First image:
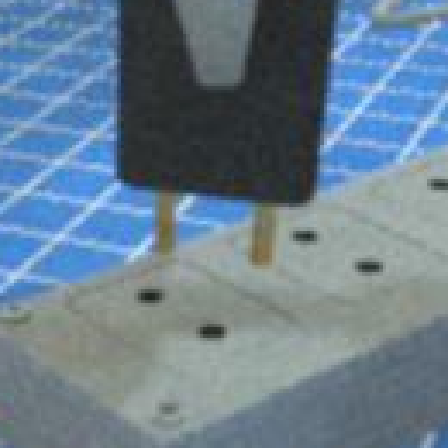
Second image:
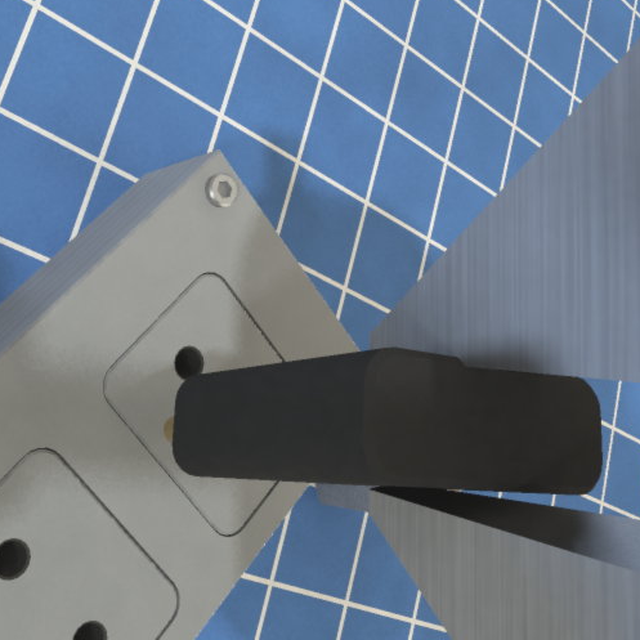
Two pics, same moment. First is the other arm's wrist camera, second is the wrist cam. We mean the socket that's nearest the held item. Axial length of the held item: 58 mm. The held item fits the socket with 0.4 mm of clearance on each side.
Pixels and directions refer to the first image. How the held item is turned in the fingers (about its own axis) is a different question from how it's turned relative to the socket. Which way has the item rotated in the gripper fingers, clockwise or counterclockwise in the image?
Clockwise

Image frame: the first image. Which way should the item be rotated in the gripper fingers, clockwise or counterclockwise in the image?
Counterclockwise

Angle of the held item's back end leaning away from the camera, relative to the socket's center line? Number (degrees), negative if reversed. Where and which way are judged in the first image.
-5

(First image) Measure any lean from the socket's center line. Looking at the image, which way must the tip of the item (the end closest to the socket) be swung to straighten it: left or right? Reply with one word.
right

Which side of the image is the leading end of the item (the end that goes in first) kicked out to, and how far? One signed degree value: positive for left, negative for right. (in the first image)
3°

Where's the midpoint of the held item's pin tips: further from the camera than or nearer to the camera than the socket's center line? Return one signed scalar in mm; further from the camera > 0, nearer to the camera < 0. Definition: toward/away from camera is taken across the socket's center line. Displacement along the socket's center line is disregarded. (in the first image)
4.1

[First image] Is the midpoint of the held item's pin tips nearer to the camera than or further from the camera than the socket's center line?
Further

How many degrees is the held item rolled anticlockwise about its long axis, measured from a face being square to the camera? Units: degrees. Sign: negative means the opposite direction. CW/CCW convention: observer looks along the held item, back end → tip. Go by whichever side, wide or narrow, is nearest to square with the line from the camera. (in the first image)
-8

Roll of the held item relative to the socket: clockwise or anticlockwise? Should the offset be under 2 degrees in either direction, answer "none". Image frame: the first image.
Anticlockwise

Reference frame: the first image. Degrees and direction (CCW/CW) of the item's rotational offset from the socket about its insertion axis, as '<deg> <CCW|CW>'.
40 CCW
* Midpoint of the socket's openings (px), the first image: (180, 313)
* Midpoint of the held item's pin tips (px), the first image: (211, 256)
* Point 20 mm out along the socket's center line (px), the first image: (180, 218)
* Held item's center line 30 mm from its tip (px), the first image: (220, 111)
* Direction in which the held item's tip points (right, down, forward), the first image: [-0.02, 0.77, 0.64]
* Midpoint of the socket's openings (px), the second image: (220, 403)
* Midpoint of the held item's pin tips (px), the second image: (226, 434)
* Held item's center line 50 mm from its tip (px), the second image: (447, 427)
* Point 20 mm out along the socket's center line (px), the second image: (291, 407)
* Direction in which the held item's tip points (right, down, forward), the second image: [-0.55, 0.17, 0.82]
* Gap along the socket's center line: 10.3 mm
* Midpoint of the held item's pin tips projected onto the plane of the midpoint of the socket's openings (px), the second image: (192, 430)
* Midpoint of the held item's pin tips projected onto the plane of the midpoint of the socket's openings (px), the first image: (211, 303)

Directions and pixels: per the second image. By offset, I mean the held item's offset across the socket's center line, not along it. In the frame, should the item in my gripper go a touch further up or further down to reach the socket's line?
up

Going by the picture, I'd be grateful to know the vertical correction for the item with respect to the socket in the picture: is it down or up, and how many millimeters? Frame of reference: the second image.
Up, 5.0 mm
